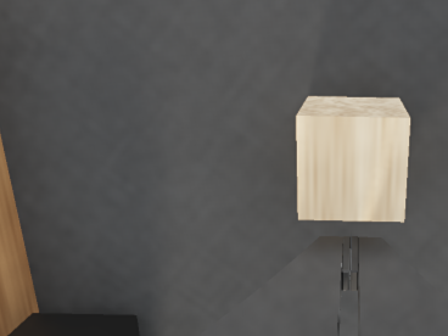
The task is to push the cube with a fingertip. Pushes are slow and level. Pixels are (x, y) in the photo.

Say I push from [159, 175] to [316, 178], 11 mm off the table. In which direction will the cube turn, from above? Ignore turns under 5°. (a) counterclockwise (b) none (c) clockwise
a

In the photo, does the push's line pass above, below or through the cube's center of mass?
Below it

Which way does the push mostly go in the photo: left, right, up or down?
right
